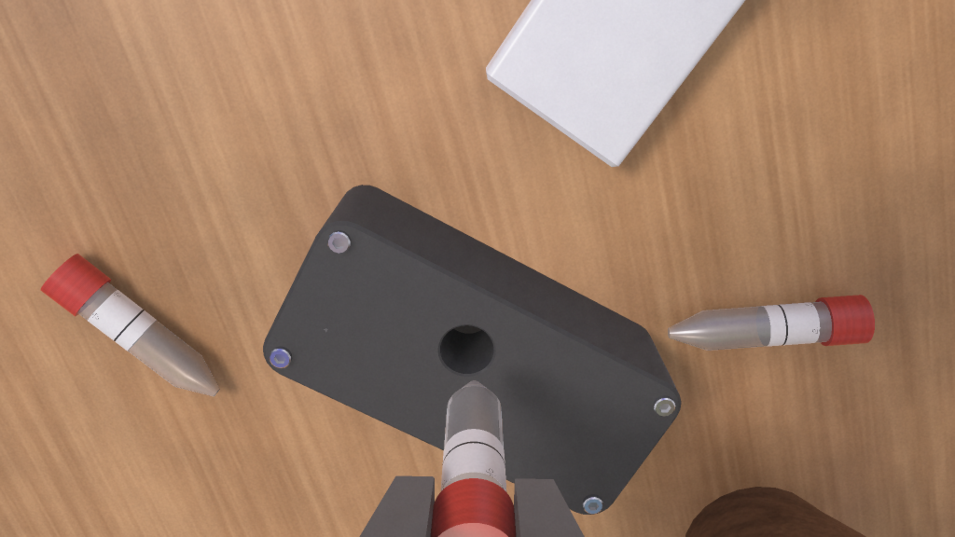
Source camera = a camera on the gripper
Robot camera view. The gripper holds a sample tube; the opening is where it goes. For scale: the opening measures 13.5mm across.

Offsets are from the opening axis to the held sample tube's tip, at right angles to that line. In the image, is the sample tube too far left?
No
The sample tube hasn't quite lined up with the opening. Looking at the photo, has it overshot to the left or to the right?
It has overshot to the right.
